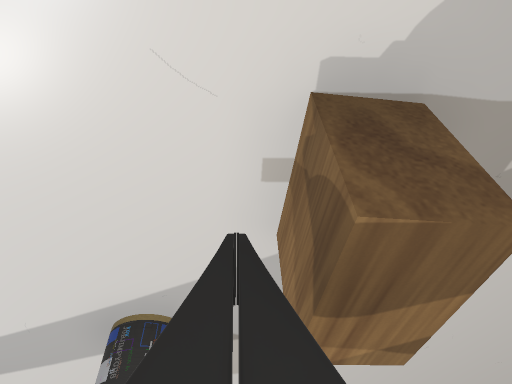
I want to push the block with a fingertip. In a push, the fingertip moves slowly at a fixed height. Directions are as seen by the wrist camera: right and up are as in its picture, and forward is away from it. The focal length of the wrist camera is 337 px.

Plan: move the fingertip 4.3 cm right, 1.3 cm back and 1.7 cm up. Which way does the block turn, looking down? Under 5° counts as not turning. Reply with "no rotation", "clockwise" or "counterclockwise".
clockwise

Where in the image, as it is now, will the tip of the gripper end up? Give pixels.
[357, 193]

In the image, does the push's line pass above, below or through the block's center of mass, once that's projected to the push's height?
Above it

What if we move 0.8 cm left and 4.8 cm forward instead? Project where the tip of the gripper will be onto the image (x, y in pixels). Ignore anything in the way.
[226, 225]

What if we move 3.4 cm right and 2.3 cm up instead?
[324, 179]
